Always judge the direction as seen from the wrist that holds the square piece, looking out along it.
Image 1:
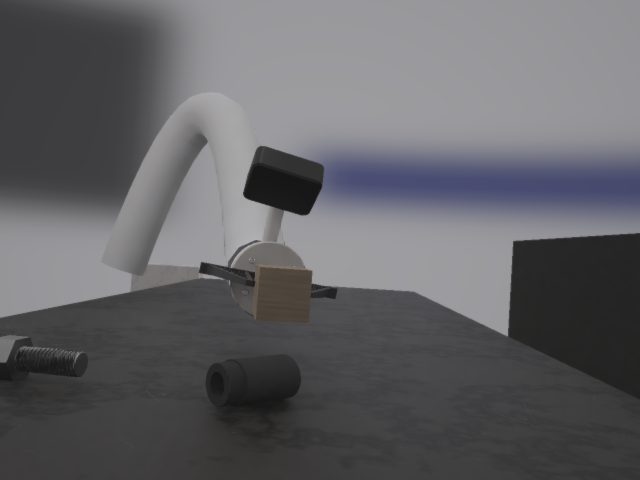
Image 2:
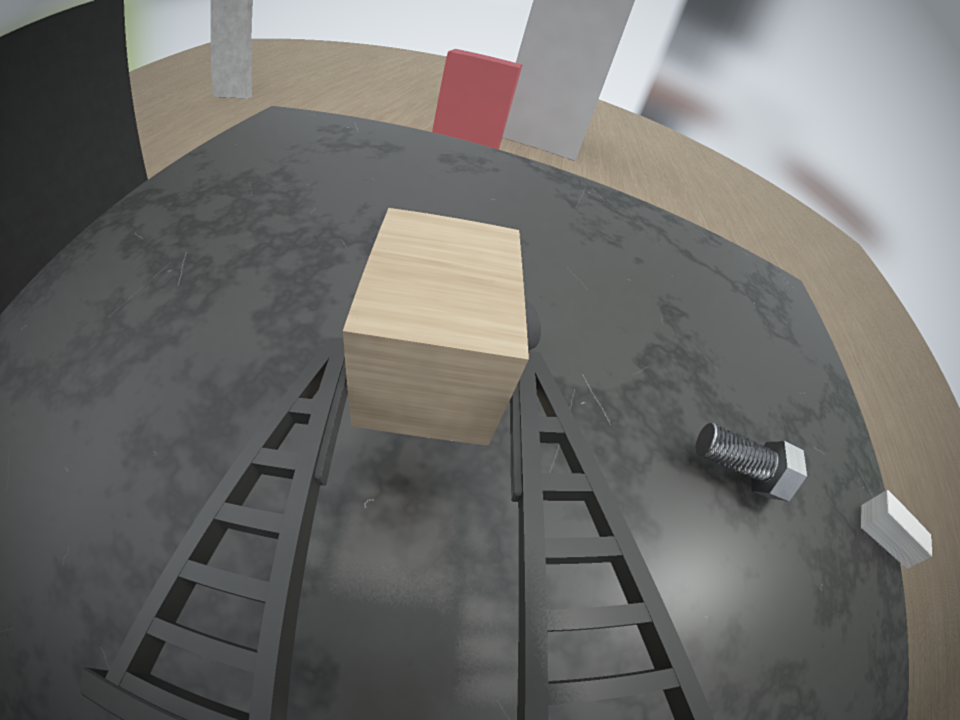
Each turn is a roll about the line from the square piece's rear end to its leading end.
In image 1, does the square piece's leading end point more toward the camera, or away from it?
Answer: toward

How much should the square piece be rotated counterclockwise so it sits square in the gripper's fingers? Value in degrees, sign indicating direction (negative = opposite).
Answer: 7.2

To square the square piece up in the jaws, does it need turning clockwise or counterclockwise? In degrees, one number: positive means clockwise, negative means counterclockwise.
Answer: -7.2
